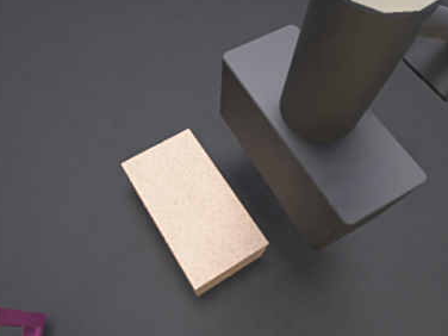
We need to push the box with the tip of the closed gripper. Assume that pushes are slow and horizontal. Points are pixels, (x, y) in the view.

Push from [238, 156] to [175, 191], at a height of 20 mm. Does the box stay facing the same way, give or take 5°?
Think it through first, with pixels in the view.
In the view, it goes mostly left.
The center of mass is at [192, 211].
The push's line passes above the center of mass.
Pushing left, above the center of mass, turns it counterclockwise.
Answer: No.
